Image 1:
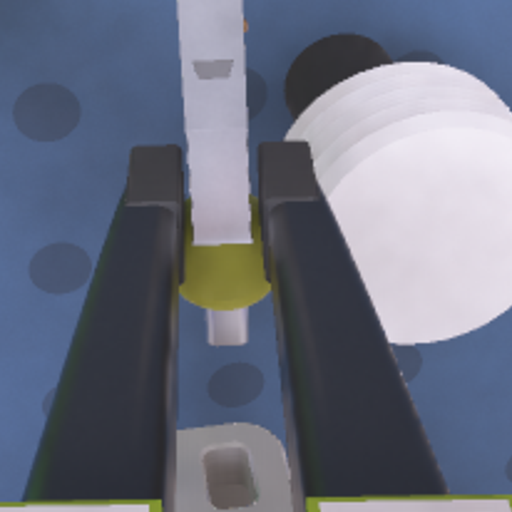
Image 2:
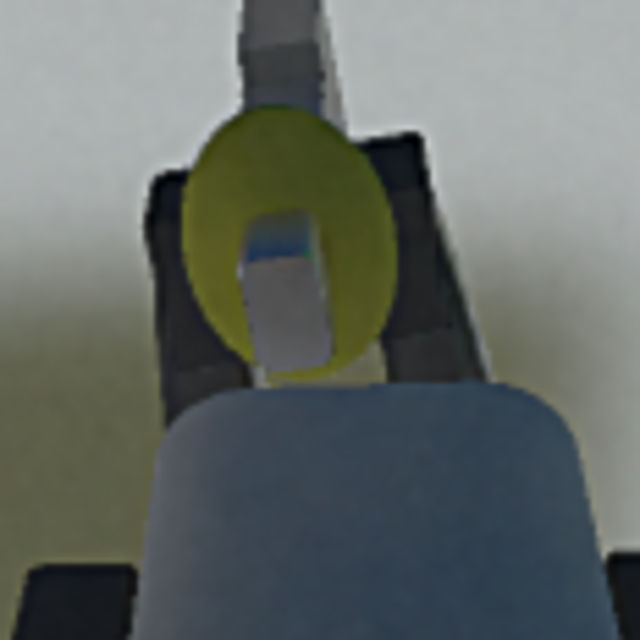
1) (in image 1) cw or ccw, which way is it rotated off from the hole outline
cw

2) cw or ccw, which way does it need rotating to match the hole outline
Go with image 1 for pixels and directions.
ccw

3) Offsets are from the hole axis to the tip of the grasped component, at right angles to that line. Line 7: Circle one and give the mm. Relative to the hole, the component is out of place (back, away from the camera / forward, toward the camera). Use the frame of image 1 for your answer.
Back, away from the camera, 3.2 mm

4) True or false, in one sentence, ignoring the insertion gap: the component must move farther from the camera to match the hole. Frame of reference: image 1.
False, it must not move farther from the camera.

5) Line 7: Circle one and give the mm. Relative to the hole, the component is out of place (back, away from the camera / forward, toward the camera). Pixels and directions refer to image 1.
Back, away from the camera, 3.2 mm

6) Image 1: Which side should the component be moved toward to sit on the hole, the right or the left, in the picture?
left
